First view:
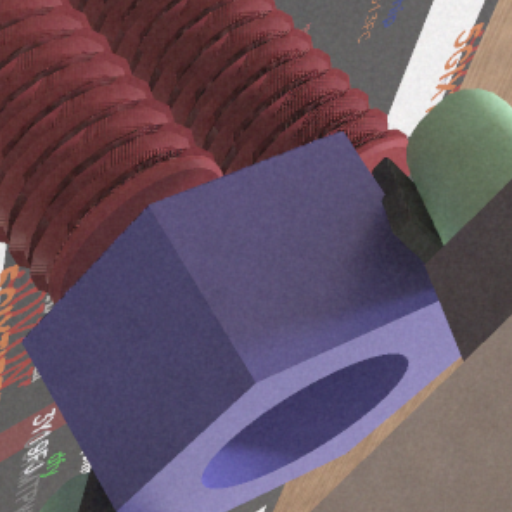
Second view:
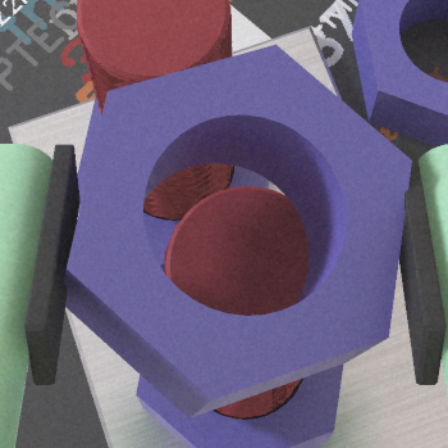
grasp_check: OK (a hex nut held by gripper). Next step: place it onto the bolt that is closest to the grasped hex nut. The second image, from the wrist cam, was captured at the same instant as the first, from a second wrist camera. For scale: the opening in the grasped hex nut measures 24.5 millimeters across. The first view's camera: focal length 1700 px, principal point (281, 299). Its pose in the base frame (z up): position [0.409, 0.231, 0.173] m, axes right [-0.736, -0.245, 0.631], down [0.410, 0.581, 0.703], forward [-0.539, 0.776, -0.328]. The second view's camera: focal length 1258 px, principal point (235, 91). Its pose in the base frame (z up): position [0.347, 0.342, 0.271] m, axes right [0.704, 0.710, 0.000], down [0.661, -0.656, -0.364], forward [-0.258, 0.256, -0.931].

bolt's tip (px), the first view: (143, 242)
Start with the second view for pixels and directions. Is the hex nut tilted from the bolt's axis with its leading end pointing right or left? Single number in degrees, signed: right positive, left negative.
-9
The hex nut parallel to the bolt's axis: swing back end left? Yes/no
yes
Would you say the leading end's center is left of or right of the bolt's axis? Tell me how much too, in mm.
left, 4 mm
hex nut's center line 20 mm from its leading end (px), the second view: (245, 213)
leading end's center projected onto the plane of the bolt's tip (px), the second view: (220, 263)
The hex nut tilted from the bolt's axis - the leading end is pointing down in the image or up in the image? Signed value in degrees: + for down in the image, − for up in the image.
-1
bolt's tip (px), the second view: (248, 264)
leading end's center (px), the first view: (208, 263)
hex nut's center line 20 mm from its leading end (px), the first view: (304, 419)
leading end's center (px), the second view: (219, 251)
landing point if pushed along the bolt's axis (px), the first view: (167, 217)
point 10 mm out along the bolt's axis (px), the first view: (200, 308)
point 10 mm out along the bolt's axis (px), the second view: (248, 246)
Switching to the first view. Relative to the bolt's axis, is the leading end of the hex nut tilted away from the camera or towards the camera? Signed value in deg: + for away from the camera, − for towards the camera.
-1
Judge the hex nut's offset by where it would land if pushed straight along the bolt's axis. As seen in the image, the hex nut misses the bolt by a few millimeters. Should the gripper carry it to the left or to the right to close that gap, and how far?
To the left, 4 mm
